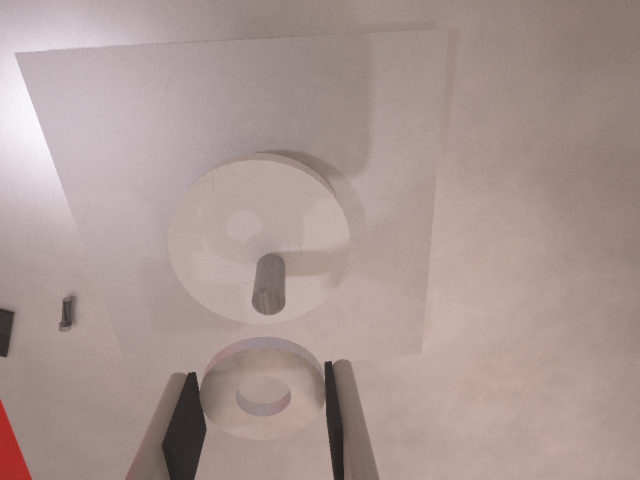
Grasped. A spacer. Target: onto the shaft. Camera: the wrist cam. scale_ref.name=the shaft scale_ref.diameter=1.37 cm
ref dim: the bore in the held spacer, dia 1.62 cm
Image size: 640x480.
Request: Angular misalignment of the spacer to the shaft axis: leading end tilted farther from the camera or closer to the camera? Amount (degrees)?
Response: 0°

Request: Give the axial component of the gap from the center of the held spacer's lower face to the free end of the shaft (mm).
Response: 39.1

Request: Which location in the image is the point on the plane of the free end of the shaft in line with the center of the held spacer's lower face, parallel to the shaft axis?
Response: [269, 309]

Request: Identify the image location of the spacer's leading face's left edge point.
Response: [202, 382]

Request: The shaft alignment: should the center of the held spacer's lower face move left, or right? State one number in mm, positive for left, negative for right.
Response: 0.5

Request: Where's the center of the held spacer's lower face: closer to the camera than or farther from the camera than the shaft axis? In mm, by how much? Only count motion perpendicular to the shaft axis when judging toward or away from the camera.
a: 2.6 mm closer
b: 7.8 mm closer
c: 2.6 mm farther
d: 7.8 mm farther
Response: c

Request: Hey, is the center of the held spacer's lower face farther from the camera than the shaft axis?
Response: Yes

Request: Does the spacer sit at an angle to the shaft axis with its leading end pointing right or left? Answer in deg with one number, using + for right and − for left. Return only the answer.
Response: 0

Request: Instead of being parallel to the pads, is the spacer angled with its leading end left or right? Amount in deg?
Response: 0°

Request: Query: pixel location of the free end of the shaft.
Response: [268, 303]

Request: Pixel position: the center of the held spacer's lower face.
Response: [264, 384]

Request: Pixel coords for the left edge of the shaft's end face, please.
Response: [255, 303]

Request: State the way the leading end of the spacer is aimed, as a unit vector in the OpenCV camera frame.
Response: [-0.08, -0.41, 0.91]
